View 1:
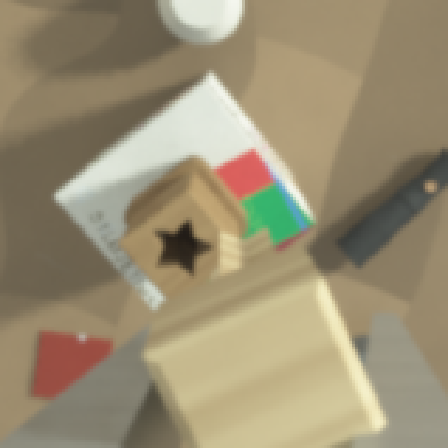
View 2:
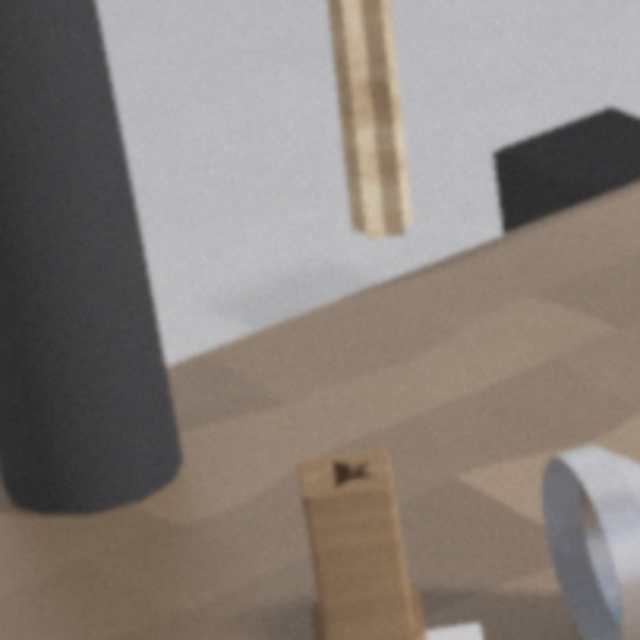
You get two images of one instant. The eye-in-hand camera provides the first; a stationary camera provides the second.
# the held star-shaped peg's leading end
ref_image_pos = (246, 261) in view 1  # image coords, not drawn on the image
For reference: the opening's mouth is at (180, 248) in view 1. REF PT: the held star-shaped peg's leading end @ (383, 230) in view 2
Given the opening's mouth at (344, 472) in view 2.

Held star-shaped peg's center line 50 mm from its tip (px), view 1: (259, 332)
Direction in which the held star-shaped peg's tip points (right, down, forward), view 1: [-0.22, -0.15, 0.96]
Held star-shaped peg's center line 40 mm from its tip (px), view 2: (361, 15)
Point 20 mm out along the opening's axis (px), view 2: (329, 375)
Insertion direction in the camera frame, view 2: [0.10, 0.87, 0.48]
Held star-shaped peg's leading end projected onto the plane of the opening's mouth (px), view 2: (417, 465)
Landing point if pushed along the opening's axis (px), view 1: (241, 212)
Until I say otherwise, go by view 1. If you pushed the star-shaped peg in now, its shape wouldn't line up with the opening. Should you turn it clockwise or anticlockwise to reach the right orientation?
Turn it anticlockwise.
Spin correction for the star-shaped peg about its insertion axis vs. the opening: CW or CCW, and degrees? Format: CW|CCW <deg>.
CCW 15
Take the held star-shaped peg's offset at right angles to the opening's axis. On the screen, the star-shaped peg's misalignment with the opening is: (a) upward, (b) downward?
(a) upward
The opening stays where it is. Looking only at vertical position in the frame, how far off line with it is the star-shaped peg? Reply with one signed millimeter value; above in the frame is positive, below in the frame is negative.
+6.6 mm
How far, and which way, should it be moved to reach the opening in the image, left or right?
11.8 mm left
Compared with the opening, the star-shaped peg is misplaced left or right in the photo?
Right
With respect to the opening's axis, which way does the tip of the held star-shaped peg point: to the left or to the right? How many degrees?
Left, 1°
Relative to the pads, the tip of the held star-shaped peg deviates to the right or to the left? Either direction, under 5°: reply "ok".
Left
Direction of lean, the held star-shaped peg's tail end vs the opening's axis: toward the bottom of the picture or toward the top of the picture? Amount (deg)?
Up, 3°
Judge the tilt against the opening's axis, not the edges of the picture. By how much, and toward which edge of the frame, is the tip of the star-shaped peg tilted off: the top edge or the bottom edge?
3° toward the bottom edge
